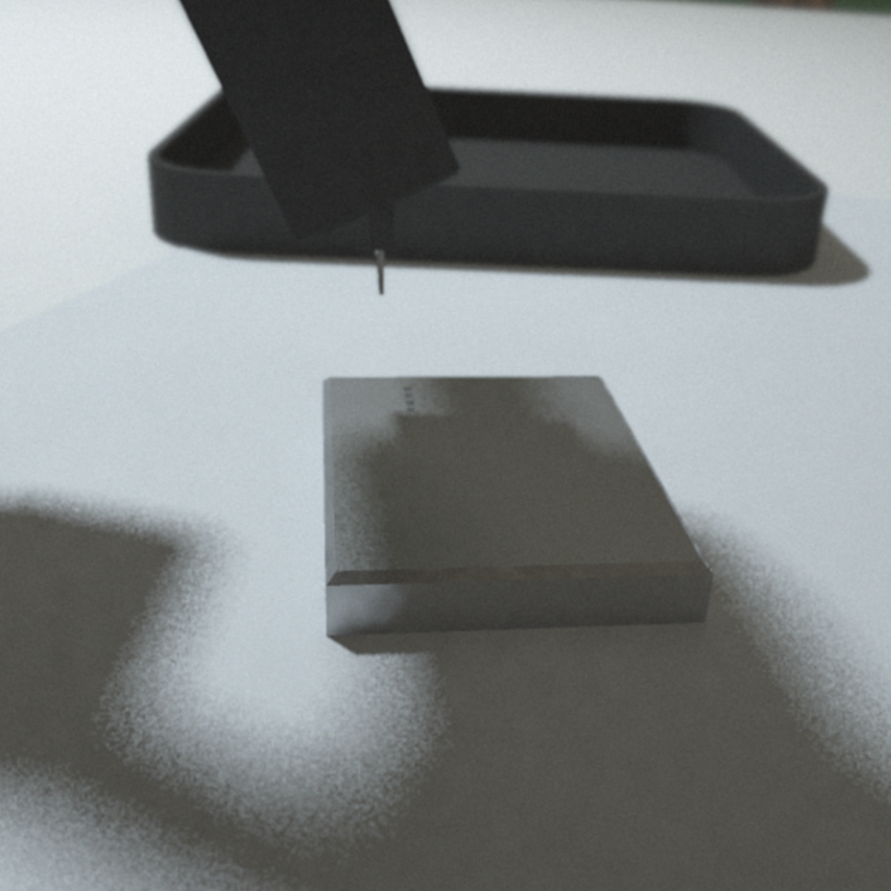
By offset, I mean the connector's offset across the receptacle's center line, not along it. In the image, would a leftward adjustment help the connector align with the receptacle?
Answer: No
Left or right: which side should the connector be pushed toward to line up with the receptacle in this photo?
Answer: right
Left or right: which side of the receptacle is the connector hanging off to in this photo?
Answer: left
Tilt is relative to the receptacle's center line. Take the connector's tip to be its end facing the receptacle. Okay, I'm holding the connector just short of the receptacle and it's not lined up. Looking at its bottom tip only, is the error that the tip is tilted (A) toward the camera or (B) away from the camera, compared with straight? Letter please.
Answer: B
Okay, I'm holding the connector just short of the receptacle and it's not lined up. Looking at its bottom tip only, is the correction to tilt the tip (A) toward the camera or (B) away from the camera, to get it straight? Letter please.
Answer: A
